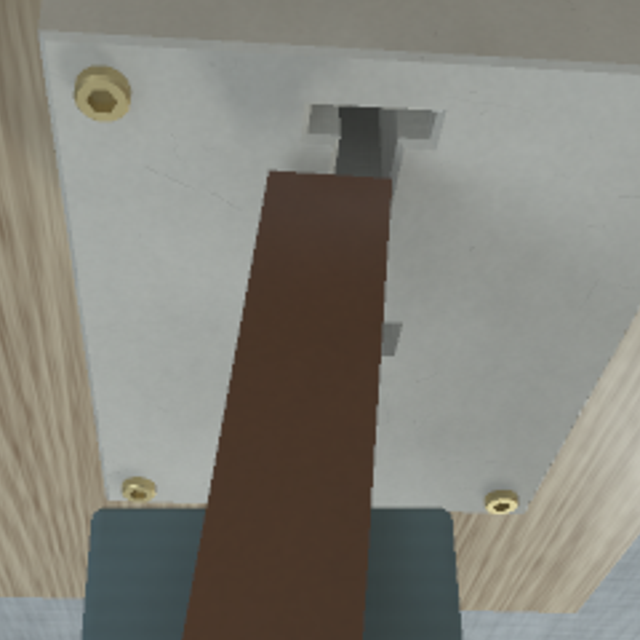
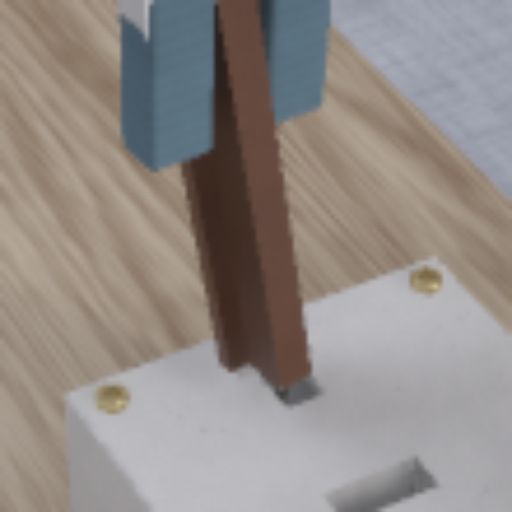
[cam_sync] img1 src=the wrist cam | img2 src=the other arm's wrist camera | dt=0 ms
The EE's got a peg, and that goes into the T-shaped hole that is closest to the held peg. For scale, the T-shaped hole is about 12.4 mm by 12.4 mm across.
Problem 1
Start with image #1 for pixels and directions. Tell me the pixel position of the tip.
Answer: (327, 225)

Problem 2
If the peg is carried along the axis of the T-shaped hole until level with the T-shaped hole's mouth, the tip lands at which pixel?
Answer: (326, 183)

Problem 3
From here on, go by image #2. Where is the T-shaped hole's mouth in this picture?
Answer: (283, 373)

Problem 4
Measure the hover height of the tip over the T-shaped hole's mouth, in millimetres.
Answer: 5.8 mm

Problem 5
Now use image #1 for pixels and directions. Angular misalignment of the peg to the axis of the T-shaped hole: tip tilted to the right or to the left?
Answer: right

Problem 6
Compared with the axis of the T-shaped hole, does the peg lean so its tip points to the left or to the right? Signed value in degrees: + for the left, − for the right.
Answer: -5.0

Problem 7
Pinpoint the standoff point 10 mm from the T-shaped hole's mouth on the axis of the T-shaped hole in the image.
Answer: (369, 236)

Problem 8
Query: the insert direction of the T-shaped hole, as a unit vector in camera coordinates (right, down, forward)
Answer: [0.00, -0.90, 0.45]

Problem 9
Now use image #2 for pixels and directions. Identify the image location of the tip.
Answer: (274, 365)

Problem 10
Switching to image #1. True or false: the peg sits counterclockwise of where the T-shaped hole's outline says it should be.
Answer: True.

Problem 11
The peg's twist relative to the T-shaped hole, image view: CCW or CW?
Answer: CCW

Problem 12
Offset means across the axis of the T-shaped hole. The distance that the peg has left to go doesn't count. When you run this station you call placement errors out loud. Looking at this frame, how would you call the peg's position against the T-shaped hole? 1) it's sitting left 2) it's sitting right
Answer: 1

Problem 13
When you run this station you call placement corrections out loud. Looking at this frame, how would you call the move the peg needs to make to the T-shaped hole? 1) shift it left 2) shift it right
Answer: 2

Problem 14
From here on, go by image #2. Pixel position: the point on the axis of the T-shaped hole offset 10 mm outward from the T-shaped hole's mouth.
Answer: (286, 323)

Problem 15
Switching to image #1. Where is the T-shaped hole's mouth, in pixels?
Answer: (365, 162)

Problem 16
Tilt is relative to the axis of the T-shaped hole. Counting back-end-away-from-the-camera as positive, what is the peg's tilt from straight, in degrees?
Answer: -10.8 degrees

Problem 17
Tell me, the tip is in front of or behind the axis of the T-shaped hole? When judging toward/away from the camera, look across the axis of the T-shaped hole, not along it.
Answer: behind

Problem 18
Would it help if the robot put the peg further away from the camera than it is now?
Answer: No

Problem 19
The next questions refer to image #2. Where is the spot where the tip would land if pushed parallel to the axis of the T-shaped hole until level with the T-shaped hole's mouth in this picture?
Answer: (272, 393)

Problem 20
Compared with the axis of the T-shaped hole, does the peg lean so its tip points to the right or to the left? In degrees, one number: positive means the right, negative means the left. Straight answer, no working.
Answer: +11.0

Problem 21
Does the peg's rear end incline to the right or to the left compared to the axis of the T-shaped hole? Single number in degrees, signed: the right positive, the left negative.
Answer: -11.0

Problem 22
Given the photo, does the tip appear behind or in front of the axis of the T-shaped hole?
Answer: in front

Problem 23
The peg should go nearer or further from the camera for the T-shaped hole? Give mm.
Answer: Further, 4.6 mm.
